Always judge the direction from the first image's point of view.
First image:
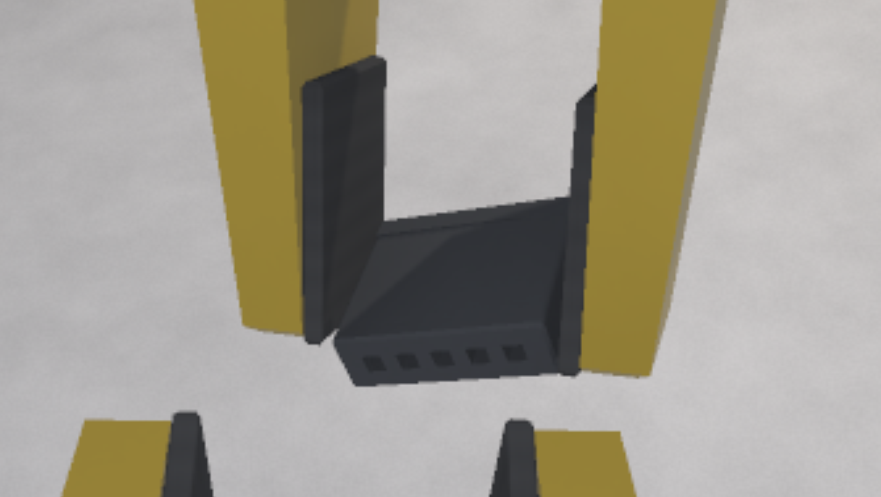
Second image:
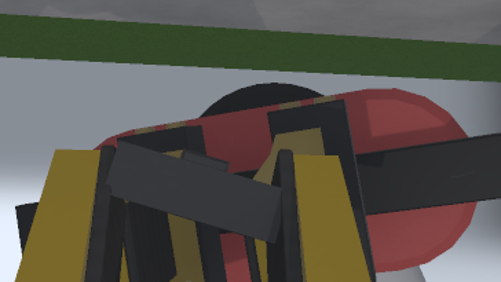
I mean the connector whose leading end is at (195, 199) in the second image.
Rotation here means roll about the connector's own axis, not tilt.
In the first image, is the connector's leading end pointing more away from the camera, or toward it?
toward
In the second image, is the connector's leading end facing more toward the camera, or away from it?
away
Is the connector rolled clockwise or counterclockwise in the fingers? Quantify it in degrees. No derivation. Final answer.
15° counterclockwise
